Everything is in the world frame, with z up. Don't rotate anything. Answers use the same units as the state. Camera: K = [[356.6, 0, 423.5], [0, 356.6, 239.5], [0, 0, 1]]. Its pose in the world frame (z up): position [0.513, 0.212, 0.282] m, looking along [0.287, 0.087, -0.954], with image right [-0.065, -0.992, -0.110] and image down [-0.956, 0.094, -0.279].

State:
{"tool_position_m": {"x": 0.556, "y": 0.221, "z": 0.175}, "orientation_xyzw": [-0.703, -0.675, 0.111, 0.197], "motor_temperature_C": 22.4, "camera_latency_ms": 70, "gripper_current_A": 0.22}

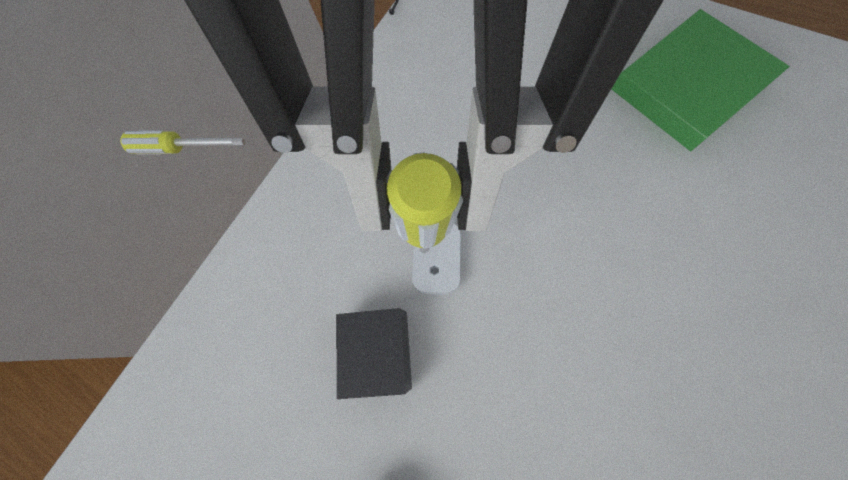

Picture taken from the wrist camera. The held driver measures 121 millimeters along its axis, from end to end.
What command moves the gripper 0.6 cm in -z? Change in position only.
{"x": 0.000, "y": 0.000, "z": -0.006}
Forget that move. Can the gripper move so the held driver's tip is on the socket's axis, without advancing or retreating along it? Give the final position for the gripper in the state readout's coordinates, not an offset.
{"x": 0.556, "y": 0.220, "z": 0.175}
